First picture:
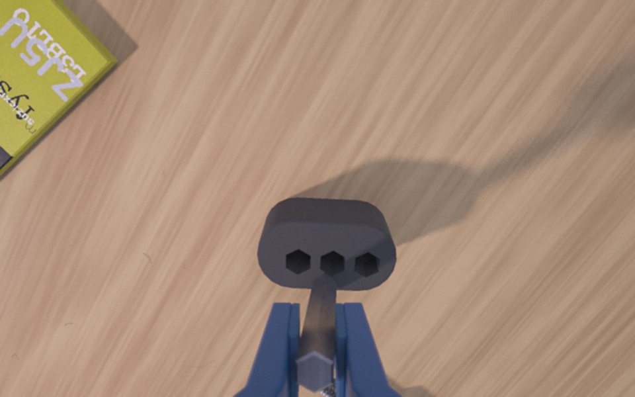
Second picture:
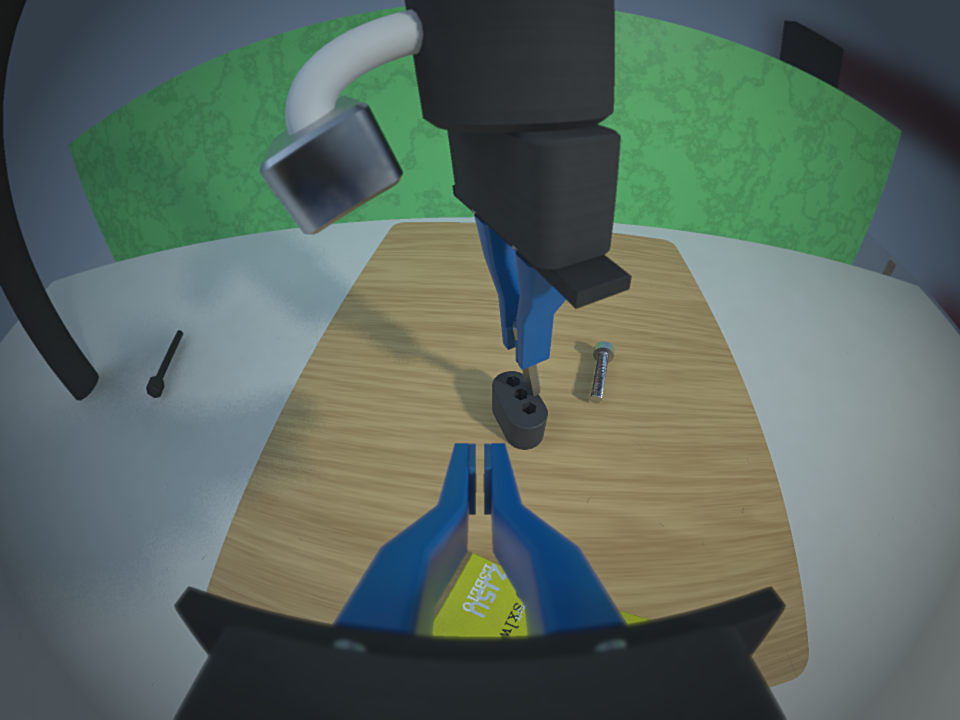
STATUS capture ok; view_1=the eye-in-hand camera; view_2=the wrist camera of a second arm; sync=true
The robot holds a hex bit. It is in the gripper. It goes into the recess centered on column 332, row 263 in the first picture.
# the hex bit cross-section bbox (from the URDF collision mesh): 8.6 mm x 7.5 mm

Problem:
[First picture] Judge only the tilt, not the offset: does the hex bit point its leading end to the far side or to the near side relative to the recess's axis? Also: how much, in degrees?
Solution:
far side, 14 degrees
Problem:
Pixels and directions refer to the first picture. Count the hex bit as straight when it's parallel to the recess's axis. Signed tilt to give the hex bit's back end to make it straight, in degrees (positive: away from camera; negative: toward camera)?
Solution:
+14°
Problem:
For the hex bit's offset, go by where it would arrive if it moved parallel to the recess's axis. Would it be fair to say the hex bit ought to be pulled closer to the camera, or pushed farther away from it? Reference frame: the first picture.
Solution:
pulled
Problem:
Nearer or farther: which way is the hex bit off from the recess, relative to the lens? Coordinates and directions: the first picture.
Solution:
Farther
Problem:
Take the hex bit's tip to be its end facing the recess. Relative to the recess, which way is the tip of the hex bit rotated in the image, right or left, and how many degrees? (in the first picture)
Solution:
Right, 2 degrees
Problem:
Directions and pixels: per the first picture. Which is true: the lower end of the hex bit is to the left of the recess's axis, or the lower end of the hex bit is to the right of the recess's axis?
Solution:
left
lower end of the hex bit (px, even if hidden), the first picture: (324, 287)
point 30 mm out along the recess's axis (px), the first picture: (335, 316)
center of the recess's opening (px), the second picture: (521, 394)
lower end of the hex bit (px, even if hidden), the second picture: (534, 390)
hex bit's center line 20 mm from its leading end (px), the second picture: (530, 371)
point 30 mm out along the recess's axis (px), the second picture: (524, 357)
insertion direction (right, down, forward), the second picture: [0.02, 0.70, 0.72]
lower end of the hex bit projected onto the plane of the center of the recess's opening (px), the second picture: (533, 393)
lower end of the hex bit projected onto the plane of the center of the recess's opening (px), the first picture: (324, 283)
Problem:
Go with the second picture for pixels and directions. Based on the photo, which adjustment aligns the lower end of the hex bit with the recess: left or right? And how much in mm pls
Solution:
left, 7.2 mm
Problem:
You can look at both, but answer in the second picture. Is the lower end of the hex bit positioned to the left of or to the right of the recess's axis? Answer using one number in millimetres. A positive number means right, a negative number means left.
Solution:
7.2
